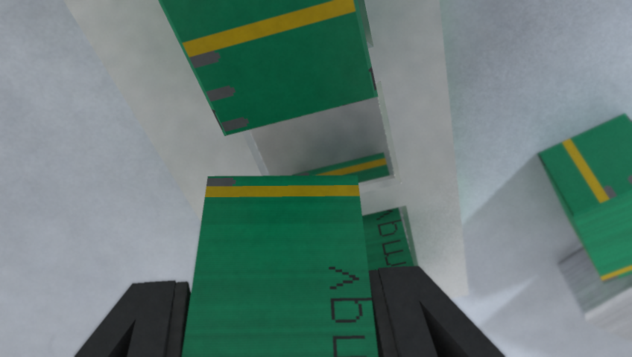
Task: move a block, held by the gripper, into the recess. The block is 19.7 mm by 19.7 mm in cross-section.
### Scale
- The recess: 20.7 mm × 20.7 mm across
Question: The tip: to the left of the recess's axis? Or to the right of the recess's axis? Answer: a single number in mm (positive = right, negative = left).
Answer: -7.2
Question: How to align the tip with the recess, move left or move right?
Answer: Right
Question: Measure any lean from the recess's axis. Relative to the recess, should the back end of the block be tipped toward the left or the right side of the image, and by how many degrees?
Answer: Toward the right side, 3 degrees
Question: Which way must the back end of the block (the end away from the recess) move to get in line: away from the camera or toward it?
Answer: Toward it
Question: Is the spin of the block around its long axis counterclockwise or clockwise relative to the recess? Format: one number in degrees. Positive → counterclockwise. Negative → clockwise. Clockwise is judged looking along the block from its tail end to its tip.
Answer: -15
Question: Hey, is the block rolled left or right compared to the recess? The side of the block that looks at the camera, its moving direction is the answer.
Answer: Right
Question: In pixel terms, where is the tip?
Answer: (284, 219)
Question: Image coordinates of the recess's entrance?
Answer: (324, 153)
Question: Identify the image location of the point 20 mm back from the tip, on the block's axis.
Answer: (283, 349)
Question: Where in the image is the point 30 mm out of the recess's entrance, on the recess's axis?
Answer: (348, 313)
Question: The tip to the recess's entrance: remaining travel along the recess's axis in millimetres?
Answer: 13.7 mm
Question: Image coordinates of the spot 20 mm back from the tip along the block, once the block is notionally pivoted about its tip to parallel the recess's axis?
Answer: (292, 345)
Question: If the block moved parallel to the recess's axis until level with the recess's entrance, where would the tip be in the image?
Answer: (280, 157)
